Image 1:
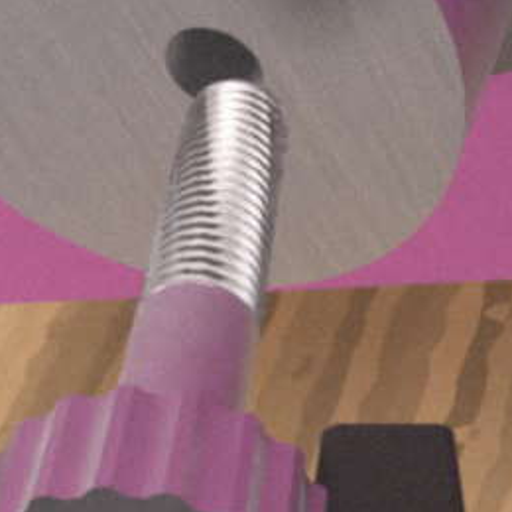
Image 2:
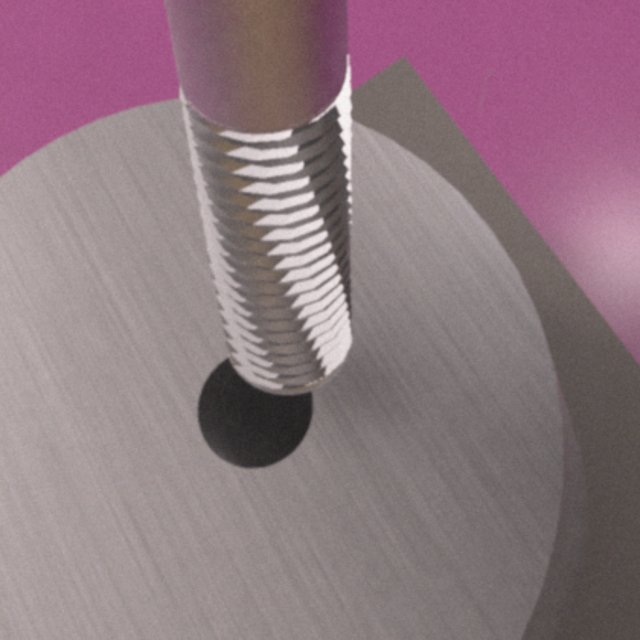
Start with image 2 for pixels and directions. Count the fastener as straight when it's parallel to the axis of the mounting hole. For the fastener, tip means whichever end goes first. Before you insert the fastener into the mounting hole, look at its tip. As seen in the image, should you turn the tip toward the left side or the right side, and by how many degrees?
The right side, 12 degrees
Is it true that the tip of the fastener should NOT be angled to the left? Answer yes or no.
yes
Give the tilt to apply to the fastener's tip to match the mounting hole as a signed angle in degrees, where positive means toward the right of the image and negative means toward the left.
+12°
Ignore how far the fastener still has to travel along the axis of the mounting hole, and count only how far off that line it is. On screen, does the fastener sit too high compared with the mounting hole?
Yes
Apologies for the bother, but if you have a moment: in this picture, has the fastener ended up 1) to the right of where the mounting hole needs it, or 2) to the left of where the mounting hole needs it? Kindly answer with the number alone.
1
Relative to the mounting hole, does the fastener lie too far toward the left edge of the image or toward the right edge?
It lies too far toward the right edge.
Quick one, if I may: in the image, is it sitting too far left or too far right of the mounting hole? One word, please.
right
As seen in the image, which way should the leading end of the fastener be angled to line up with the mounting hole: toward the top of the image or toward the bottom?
top
